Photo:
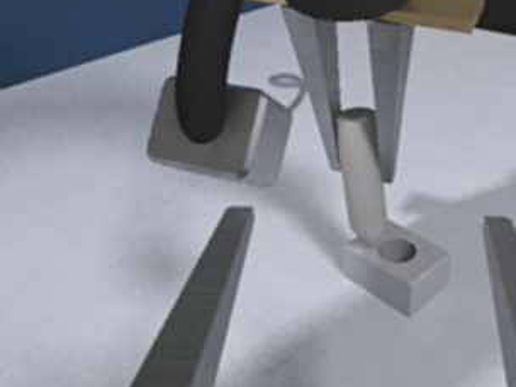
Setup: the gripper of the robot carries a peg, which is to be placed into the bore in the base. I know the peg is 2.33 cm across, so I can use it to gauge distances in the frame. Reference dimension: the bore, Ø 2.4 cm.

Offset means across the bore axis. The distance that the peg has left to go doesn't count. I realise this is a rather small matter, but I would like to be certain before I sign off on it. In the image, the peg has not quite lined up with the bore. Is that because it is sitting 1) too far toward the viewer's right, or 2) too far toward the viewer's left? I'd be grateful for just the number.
2
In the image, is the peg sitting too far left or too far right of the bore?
Left
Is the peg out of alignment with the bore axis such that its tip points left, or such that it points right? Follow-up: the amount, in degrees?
Right, 6.3°
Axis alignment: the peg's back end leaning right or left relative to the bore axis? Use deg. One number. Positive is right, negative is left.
-6.3
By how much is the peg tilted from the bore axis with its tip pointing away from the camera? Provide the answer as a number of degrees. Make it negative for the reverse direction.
-3.0
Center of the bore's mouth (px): (397, 250)
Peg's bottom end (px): (370, 241)
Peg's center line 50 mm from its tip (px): (361, 169)
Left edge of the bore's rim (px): (377, 249)
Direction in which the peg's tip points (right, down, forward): [0.09, 0.88, 0.47]
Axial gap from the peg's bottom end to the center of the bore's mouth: 5.3 mm
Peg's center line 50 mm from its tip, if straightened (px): (371, 171)
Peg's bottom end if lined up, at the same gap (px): (397, 243)
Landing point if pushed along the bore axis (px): (370, 248)
